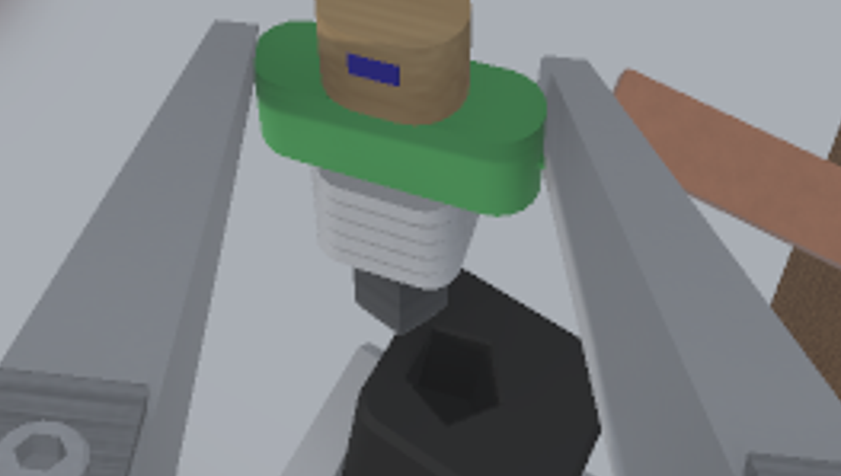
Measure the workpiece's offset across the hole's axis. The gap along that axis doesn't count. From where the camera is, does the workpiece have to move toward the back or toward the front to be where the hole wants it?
front

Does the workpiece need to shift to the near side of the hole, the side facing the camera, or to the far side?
near

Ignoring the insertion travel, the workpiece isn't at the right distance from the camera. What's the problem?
It's too far from the camera.

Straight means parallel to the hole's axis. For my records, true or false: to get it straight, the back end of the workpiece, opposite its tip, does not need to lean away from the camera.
True

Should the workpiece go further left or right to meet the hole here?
right

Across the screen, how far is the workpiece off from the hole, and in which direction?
9.6 mm to the left

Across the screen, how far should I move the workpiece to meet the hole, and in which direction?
9.6 mm to the right

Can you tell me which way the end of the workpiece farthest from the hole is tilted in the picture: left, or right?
Left

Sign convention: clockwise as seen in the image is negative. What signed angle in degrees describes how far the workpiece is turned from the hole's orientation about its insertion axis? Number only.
10.3

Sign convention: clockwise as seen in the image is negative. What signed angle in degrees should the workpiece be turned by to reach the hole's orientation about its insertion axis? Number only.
-10.3
